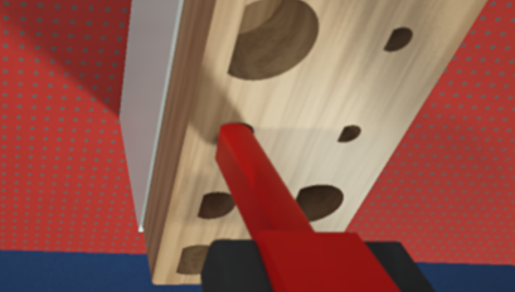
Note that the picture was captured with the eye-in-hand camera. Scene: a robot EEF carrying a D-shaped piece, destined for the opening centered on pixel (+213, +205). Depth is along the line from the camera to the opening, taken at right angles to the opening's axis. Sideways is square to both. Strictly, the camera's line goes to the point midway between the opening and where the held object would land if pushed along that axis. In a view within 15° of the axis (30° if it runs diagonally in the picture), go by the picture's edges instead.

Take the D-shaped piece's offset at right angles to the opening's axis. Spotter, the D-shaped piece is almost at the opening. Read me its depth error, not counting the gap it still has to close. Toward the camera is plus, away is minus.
+31 mm
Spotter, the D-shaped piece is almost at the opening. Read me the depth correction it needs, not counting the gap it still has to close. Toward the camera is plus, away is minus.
-31 mm
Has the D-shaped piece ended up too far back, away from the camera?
No
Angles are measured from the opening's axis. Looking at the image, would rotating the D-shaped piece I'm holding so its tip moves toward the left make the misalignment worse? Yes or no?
Yes
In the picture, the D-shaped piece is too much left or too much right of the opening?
Too much right
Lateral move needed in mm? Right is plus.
-12 mm
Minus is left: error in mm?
12 mm
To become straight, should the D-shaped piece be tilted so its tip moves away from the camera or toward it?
It should be tilted so its tip moves toward the camera.
